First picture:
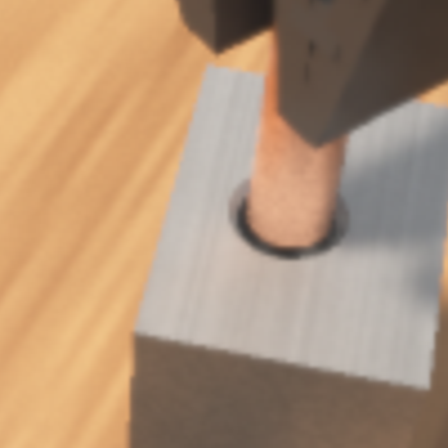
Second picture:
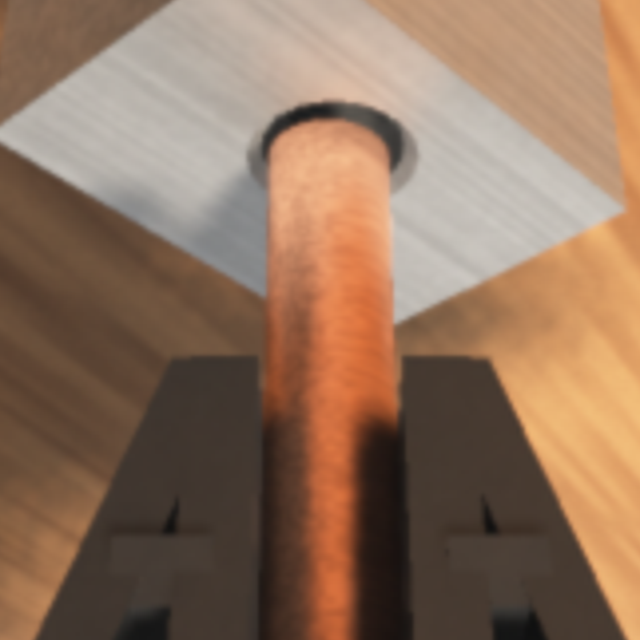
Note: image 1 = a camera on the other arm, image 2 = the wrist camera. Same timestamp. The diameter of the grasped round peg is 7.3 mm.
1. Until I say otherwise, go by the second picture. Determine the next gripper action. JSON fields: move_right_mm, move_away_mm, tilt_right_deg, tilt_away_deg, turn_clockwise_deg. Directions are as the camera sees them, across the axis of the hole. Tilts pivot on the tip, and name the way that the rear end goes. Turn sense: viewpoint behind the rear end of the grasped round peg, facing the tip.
{"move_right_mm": 0.3, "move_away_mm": 0.1, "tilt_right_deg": 0, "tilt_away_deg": 0, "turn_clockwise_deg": 0}
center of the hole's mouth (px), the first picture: [288, 213]
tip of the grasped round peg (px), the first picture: [289, 214]
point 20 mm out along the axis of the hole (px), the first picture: [319, 35]
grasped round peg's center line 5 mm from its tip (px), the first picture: [296, 174]
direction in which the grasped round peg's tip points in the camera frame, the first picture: [-0.03, 0.59, 0.81]
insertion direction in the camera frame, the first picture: [-0.03, 0.59, 0.81]
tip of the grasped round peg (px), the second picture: [328, 159]
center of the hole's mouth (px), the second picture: [332, 158]
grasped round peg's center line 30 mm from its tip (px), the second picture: [330, 619]
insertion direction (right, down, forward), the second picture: [0.00, -0.84, 0.54]
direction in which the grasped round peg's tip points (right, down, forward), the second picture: [0.00, -0.84, 0.54]
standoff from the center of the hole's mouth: 0.2 mm
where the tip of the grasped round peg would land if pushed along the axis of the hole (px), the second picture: [328, 157]
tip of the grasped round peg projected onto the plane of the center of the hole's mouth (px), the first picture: [289, 216]
